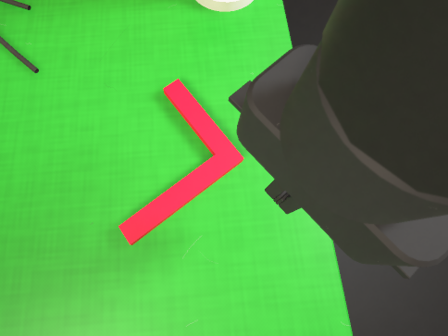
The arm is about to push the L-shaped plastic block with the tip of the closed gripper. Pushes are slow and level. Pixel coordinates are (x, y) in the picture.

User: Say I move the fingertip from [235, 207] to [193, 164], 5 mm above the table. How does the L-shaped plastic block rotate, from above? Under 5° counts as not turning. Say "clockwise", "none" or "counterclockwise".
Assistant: none
